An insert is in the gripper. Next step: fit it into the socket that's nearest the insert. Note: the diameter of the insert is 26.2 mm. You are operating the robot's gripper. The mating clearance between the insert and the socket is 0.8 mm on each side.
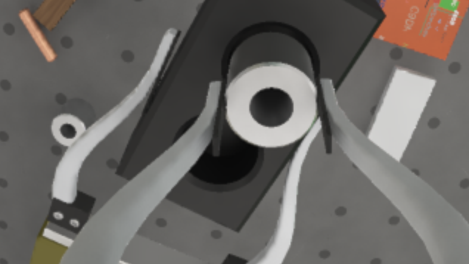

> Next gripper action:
It's lined up and straight, so push it straight in.

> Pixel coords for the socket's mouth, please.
(270, 68)

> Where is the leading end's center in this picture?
(270, 71)

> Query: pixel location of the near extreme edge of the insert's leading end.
(269, 32)

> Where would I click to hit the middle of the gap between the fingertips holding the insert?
(271, 86)

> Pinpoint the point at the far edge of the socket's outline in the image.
(271, 108)

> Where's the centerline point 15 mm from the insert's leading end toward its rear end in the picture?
(271, 90)

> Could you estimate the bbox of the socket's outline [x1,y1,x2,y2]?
[227, 27, 313, 107]

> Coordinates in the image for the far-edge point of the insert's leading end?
(271, 108)

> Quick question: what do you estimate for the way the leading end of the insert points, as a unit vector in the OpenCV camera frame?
[0.01, -0.36, 0.93]

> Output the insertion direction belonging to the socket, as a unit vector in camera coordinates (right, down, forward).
[0.01, -0.36, 0.93]

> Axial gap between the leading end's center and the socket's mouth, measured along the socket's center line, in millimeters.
2.2 mm

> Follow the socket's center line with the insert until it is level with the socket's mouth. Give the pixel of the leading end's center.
(270, 68)
